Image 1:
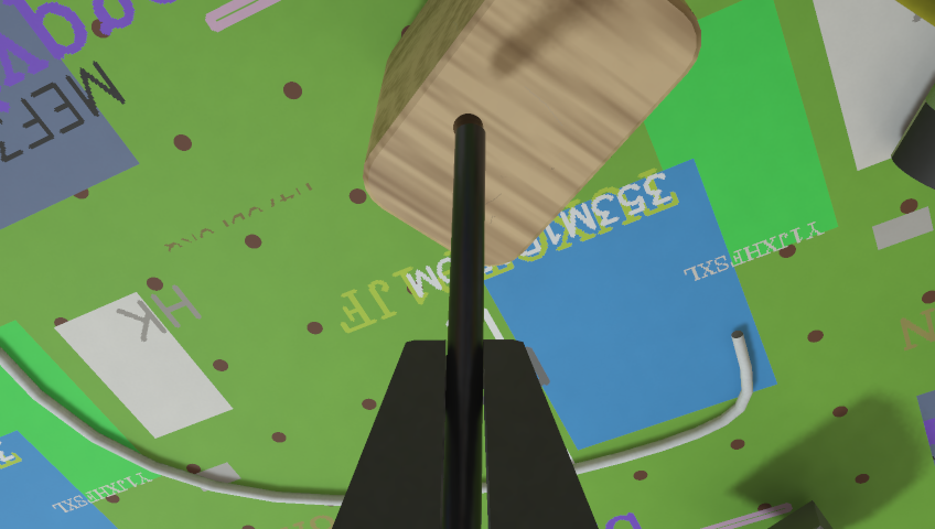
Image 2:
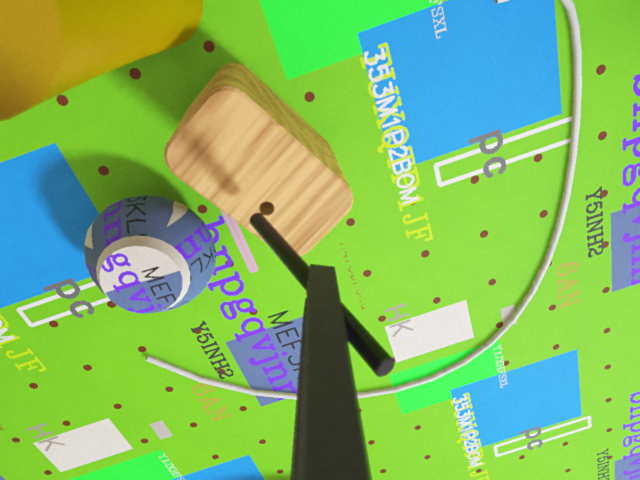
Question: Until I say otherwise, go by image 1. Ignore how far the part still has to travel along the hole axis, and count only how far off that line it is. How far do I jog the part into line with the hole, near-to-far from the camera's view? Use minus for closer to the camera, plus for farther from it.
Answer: +3.4 mm
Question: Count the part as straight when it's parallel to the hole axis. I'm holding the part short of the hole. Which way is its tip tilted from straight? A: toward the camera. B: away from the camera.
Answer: A
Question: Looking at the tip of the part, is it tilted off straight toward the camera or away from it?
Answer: Toward
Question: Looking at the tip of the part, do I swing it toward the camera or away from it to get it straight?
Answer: Away
